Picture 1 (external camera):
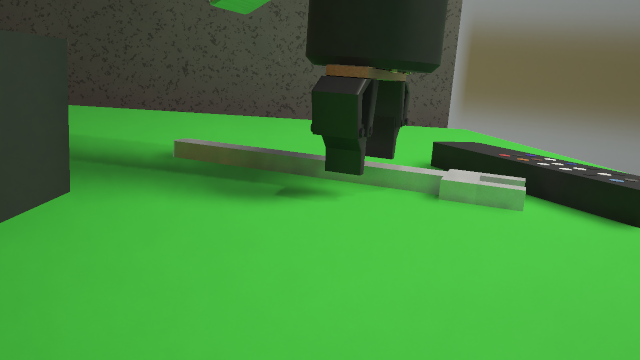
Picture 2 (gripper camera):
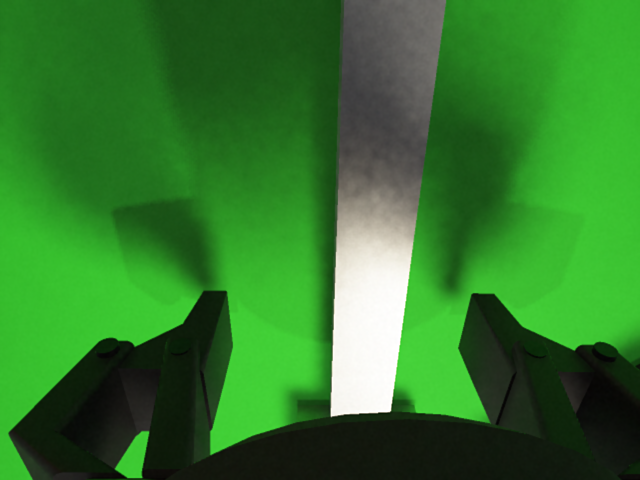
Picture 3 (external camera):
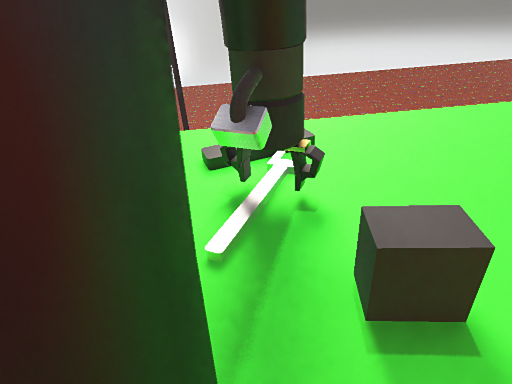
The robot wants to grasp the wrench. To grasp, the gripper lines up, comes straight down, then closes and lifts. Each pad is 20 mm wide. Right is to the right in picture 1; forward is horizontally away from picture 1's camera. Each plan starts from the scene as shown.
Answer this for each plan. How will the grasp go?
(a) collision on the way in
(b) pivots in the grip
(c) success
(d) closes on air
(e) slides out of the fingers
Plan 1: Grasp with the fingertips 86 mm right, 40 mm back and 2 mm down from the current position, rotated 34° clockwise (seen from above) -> a
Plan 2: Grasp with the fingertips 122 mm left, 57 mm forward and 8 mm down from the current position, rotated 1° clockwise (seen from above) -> b
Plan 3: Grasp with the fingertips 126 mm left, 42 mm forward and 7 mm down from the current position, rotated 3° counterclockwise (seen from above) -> b
